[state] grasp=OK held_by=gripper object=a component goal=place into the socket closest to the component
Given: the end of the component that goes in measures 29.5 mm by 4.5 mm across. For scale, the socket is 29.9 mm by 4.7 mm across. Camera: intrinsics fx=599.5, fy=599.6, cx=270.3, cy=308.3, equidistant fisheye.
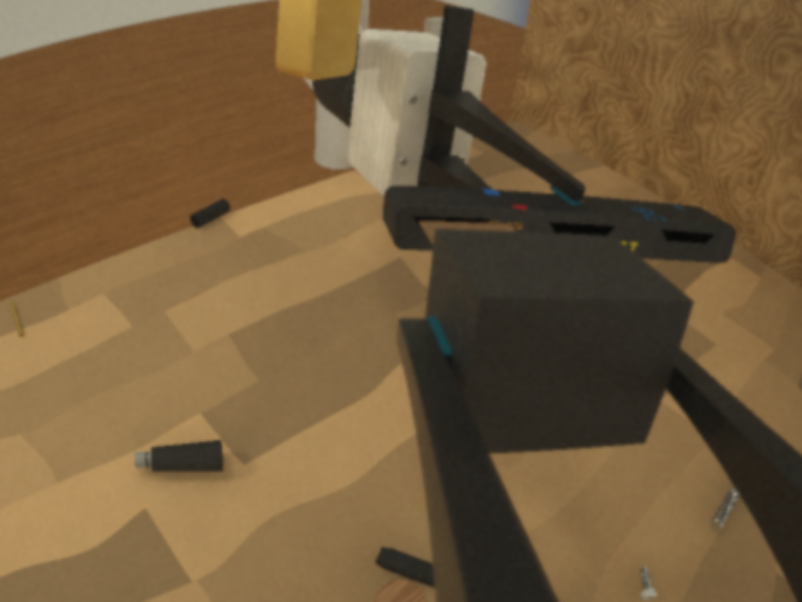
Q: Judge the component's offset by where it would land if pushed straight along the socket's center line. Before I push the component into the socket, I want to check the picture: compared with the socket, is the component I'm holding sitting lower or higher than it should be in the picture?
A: higher

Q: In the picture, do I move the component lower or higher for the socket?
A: Move it lower in the picture.

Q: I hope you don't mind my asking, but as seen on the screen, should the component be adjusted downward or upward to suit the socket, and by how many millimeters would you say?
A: Downward, 7 mm

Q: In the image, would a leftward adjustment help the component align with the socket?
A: No

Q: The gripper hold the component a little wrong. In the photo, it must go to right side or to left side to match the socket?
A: Right side

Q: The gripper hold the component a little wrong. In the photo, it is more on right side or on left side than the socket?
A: Left side
